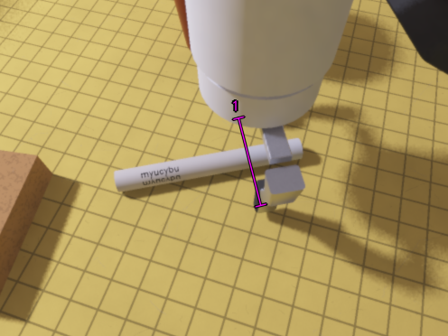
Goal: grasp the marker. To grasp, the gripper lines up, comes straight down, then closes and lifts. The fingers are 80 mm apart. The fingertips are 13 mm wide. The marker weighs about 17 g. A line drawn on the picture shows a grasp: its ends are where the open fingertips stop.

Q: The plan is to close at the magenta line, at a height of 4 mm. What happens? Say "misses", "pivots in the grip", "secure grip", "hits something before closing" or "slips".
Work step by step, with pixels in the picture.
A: Open fingertips: (238, 118) and (260, 205)
Way in: clear.
The fingers overlap it by 12 mm from their tips.
Width at the pads: 16 mm
Once gripped, the pads press on it head-on.
Weight: about 17 g
Center of mass: (210, 164), 30 mm horizontally from the middle of where it's gripped
The pads can hold that.
Answer: secure grip
